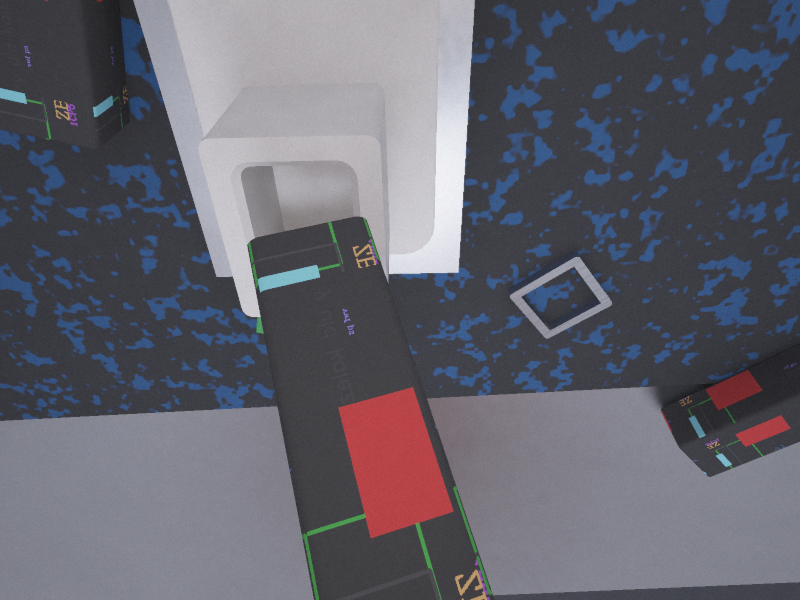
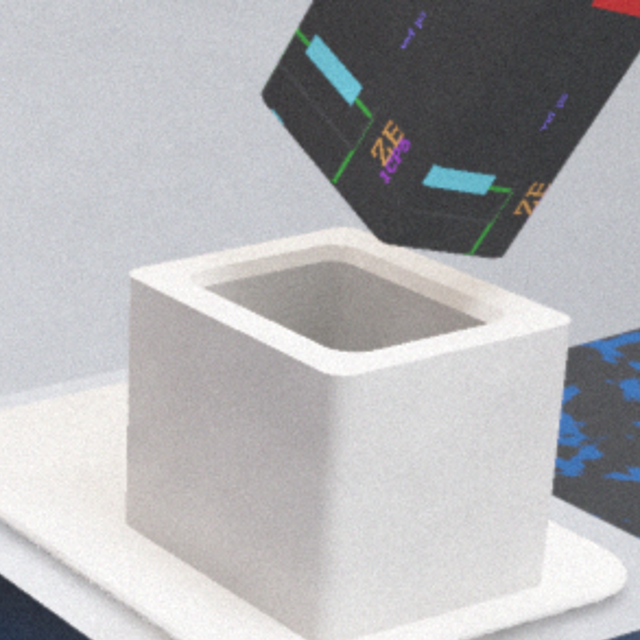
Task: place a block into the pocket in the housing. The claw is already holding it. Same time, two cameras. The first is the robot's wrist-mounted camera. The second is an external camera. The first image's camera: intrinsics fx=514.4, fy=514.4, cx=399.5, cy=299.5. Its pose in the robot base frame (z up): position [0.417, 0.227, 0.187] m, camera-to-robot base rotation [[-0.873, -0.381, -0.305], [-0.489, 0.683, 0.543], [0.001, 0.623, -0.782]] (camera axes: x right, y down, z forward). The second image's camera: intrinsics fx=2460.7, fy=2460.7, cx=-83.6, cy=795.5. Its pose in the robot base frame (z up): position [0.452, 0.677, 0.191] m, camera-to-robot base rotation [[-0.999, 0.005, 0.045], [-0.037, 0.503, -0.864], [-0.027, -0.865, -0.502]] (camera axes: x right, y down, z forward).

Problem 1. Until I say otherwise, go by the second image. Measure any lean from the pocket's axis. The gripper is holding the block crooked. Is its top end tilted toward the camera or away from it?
toward

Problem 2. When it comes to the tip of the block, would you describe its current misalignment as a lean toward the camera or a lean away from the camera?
Away

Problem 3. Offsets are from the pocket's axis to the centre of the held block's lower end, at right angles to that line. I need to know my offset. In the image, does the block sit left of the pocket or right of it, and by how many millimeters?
Right of it, 4 mm

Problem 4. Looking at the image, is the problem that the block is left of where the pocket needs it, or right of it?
It's right of it.

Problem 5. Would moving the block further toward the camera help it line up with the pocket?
Yes

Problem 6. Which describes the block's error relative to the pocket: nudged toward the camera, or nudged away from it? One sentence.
It's nudged away from the camera.

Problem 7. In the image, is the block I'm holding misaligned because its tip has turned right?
No

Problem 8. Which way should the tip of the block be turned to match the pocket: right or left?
Right
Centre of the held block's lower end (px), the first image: [315, 272]
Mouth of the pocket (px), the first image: [303, 237]
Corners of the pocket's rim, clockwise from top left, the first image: [236, 169], [348, 167], [360, 294], [265, 296]
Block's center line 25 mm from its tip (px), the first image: [339, 361]
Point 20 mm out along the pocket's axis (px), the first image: [291, 280]
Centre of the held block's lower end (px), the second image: [378, 178]
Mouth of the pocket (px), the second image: [343, 295]
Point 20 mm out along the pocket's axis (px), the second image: [351, 167]
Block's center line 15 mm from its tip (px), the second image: [430, 94]
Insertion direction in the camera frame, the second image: [0.03, 0.86, 0.50]
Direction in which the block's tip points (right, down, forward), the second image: [-0.40, 0.68, 0.62]
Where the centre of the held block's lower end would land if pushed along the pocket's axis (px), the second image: [370, 288]
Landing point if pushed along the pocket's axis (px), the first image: [323, 235]

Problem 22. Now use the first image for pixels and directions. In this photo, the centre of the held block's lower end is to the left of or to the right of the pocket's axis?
Right

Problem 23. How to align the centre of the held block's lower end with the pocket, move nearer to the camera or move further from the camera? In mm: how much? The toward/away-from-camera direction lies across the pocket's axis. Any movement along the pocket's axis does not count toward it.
2 mm further
